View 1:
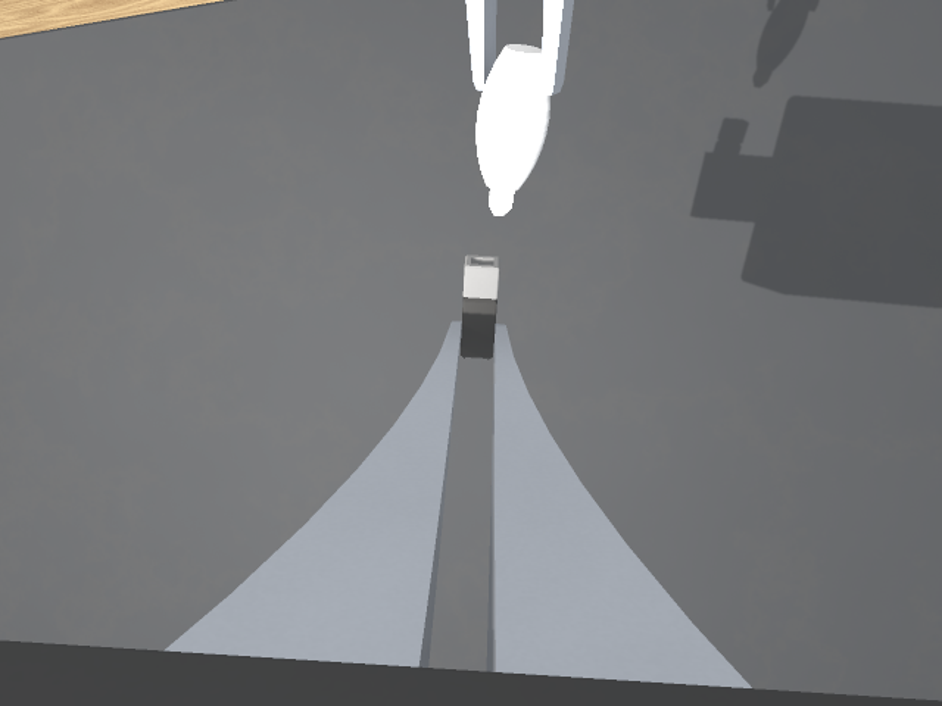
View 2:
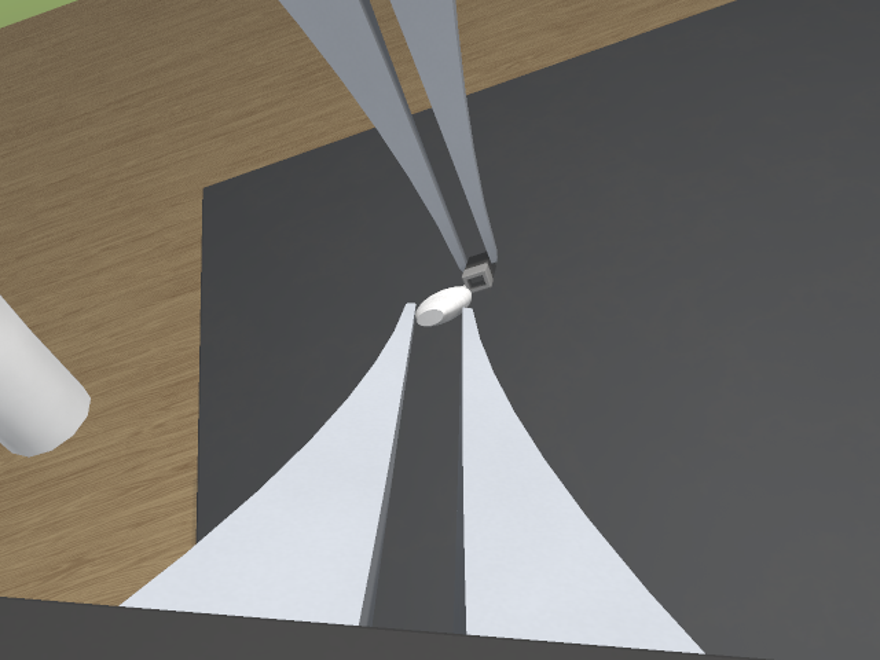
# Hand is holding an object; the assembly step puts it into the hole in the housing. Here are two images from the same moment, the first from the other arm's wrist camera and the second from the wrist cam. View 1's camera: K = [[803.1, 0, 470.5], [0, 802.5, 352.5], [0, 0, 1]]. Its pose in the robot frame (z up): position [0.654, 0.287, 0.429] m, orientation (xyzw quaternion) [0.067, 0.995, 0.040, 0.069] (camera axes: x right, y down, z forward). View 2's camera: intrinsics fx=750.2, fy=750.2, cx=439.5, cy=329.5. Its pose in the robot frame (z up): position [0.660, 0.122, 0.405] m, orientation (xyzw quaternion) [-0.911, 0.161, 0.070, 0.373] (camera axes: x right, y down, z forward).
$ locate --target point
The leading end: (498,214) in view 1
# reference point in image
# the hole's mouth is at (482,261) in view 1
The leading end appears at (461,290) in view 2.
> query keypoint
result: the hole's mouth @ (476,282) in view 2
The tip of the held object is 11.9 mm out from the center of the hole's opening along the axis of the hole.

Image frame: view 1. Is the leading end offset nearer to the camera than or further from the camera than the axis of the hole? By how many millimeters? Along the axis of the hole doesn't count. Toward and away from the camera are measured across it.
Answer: nearer, 1.9 mm
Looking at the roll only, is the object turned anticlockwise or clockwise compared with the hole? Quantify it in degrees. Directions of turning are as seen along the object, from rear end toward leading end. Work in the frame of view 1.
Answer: anticlockwise, 1.6°
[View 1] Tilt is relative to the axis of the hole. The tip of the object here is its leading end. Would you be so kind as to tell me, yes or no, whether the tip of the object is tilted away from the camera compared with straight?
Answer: Yes
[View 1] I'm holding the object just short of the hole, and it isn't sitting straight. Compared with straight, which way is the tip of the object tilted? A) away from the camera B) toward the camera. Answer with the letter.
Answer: A
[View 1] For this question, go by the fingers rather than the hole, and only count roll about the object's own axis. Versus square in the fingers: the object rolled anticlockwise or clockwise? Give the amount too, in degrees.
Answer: anticlockwise, 25.3°
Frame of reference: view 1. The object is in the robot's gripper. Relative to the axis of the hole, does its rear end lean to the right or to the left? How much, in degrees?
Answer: right, 4.0°
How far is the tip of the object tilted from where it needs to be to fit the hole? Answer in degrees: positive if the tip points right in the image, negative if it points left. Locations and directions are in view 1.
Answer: -4.0°
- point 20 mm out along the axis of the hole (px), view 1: (487,171)
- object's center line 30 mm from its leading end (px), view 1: (520,70)
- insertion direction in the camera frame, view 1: [-0.05, 0.83, 0.56]
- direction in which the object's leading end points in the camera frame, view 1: [-0.11, 0.74, 0.67]
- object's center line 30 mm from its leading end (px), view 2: (434,314)
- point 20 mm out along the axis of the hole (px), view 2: (469,303)
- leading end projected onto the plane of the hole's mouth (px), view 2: (465,279)
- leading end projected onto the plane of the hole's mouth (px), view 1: (494,266)
